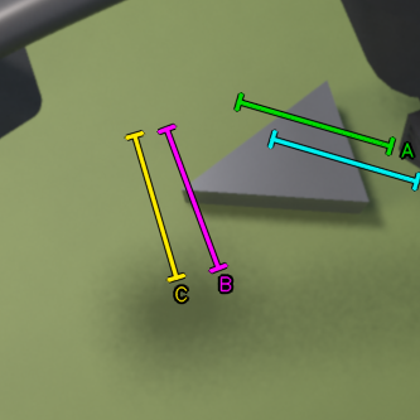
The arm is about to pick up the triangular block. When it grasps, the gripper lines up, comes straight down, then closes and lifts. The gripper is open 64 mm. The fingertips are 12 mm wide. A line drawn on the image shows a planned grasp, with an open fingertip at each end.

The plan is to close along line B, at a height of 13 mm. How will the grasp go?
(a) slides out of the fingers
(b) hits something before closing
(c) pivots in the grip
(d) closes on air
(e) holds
e
